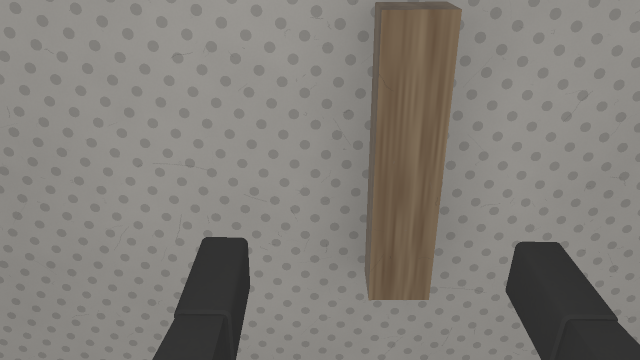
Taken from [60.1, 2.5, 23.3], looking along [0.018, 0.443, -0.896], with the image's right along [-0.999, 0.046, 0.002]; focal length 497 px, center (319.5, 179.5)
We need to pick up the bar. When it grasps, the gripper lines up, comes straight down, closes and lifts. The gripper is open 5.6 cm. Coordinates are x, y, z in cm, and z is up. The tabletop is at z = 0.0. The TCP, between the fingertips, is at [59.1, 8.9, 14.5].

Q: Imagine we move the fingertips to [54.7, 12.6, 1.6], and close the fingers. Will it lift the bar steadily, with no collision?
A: No
